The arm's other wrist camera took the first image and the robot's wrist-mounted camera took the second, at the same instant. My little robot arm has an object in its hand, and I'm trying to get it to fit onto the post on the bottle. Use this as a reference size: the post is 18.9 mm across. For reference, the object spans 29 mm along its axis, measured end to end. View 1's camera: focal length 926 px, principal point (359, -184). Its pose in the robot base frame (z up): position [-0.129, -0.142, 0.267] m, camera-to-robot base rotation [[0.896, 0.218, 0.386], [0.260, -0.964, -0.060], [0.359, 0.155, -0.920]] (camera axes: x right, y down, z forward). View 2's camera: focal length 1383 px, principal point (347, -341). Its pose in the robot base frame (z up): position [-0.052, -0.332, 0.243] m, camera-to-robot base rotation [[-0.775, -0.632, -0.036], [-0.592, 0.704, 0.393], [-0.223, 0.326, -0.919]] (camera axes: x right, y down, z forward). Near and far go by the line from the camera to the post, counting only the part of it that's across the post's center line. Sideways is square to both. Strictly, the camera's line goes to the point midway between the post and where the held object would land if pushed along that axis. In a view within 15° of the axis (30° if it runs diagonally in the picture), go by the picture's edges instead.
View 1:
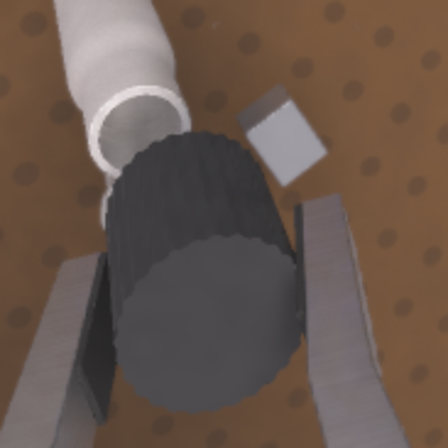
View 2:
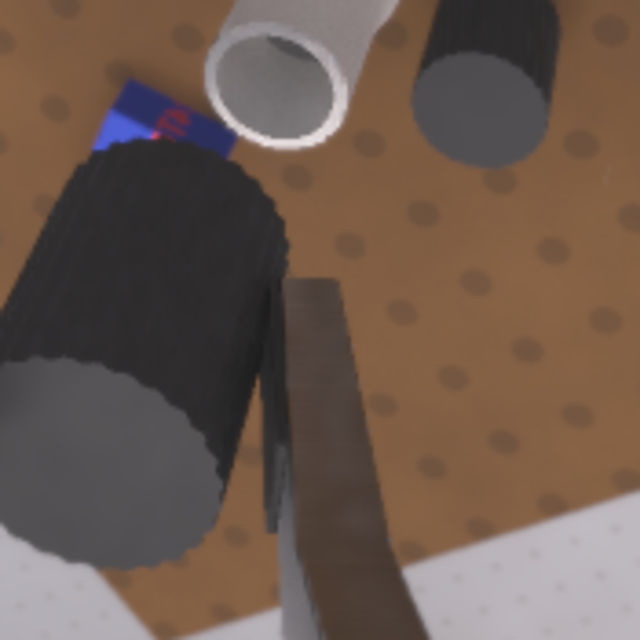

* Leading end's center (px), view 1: (187, 205)
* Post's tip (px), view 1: (141, 134)
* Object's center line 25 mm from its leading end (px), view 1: (211, 307)
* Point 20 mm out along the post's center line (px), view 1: (158, 190)
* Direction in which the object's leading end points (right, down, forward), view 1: [-0.30, -0.16, 0.94]
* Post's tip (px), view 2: (274, 88)
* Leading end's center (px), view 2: (173, 233)
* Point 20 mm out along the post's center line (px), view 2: (226, 196)
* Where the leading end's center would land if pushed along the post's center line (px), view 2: (246, 80)
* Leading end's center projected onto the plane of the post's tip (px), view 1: (160, 126)
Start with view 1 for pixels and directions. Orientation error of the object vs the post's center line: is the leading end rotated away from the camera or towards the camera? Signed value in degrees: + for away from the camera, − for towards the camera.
1
